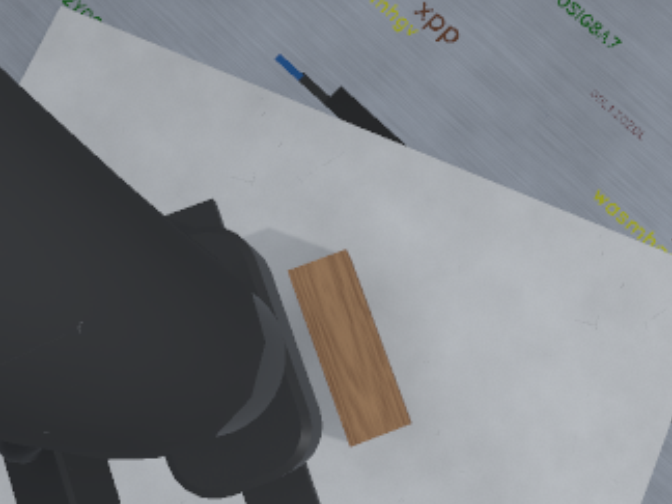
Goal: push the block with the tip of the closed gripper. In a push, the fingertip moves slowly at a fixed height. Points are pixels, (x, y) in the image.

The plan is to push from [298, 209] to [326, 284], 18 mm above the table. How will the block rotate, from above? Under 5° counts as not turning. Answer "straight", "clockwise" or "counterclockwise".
straight
